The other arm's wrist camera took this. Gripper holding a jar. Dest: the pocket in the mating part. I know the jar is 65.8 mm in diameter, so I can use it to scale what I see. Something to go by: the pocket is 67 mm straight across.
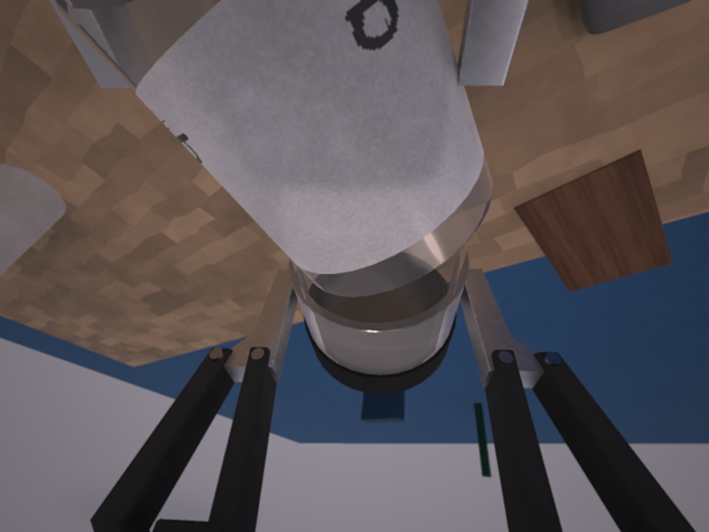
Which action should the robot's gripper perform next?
Swing the jar's back end 26° right and 5° closer to the camera, pivoting on its leading end. Move the jar 5 mm left and 9 mm farther from the camera. Then push it straight in.
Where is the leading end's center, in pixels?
[390, 220]
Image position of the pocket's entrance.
[376, 252]
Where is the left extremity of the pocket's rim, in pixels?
[298, 253]
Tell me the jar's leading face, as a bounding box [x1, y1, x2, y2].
[314, 161, 486, 294]
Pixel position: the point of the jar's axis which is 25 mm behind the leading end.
[353, 157]
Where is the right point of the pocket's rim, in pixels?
[458, 251]
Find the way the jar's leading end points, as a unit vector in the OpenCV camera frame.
[0.50, 0.64, 0.58]
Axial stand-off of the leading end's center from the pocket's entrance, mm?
25 mm
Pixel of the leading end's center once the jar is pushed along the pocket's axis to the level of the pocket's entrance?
[389, 268]
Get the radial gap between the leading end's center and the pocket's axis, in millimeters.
10
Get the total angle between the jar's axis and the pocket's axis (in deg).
26
